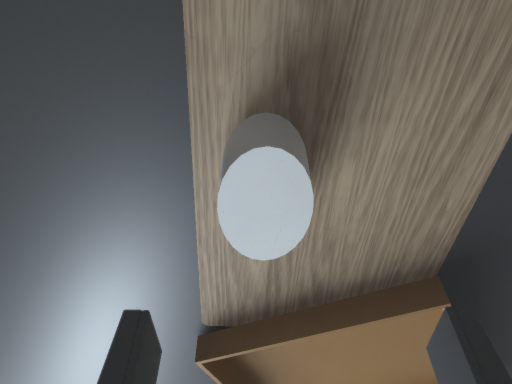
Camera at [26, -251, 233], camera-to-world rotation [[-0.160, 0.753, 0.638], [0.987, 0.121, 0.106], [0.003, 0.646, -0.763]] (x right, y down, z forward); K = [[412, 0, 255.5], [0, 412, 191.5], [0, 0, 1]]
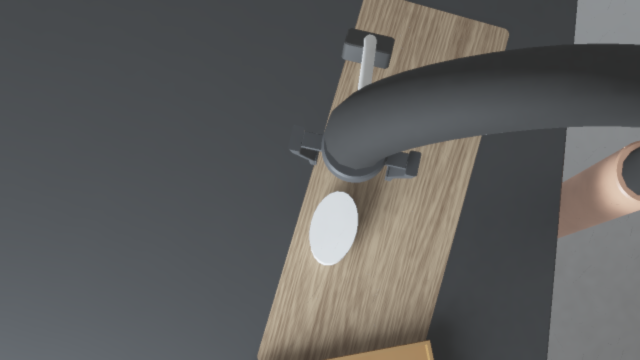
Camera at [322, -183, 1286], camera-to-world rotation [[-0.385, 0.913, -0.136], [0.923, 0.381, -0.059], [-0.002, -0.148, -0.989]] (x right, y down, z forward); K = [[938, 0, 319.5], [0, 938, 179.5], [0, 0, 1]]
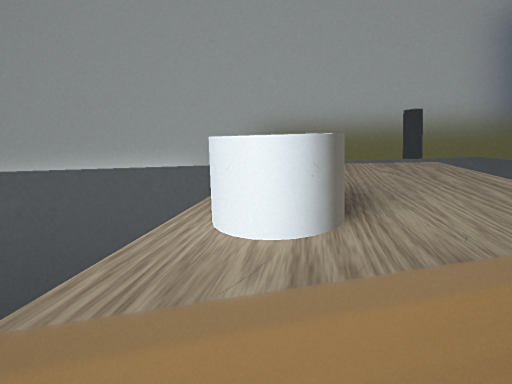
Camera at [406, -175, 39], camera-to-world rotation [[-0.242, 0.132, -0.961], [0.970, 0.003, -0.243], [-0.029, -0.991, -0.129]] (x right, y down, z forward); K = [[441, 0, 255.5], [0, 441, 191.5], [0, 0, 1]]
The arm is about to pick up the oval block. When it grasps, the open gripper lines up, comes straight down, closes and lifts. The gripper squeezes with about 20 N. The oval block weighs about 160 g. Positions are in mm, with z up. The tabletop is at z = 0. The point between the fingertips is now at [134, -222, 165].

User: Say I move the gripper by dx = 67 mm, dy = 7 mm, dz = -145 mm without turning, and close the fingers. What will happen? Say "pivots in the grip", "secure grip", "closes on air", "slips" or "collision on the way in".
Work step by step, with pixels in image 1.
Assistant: Open fingertips: [204, 191] and [328, 189]
Their height above the table: 20 mm
Way in: clear.
The fingers overlap it by 19 mm from their tips.
Width at the pads: 61 mm
Once gripped, the pads press on it head-on.
Weight: about 160 g
Center of mass: [264, 191], 1 mm horizontally from the middle of where it's gripped
The pads can hold that.
Answer: secure grip
